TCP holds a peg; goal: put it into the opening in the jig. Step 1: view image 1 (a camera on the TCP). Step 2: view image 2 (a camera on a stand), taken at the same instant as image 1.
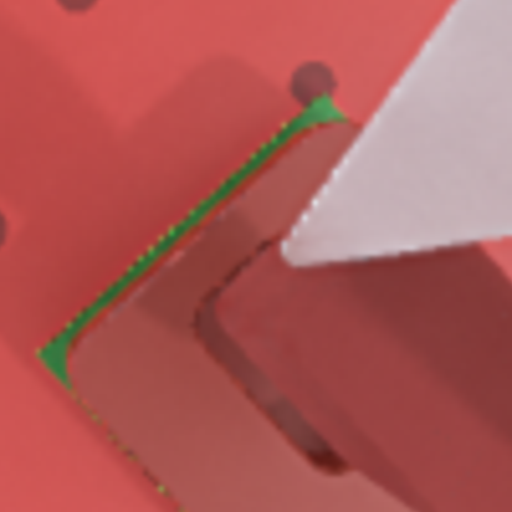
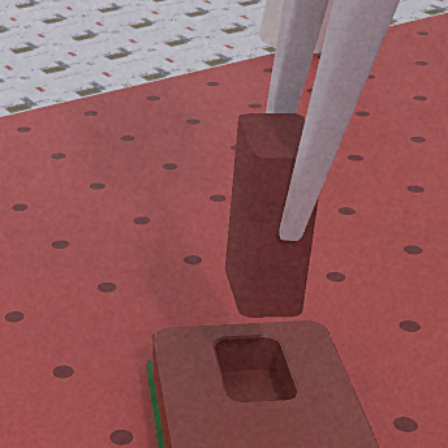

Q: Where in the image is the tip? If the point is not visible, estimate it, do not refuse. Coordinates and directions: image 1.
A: (339, 345)
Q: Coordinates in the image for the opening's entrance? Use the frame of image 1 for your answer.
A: (313, 355)
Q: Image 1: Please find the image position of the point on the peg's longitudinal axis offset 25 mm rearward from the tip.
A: (384, 362)
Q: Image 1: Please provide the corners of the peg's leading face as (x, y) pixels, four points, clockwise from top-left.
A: (203, 307), (313, 206), (472, 383), (363, 482)
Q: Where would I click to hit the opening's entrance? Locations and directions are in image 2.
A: (254, 366)
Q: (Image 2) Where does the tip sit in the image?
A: (262, 289)
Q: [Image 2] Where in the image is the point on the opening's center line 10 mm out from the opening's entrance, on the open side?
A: (256, 344)
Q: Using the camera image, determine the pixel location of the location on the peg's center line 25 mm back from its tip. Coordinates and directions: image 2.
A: (269, 226)
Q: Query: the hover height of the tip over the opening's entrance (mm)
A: 30 mm
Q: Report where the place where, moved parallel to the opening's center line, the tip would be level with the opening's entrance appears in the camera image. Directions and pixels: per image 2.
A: (257, 358)
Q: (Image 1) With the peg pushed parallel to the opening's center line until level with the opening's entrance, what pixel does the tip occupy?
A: (302, 325)
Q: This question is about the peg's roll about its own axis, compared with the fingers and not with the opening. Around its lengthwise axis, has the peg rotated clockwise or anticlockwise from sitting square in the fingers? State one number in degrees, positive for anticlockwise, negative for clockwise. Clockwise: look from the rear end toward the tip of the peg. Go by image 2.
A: 0.0
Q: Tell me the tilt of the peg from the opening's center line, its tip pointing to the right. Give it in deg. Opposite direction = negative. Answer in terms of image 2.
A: -2.0
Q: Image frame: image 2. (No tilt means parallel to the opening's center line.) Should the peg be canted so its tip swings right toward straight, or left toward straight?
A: Right
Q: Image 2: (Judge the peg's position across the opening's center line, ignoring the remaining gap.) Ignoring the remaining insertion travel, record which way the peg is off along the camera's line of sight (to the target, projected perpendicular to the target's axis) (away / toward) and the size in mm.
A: Away, 5 mm
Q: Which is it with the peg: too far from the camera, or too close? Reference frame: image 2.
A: Too far from the camera, 5 mm.
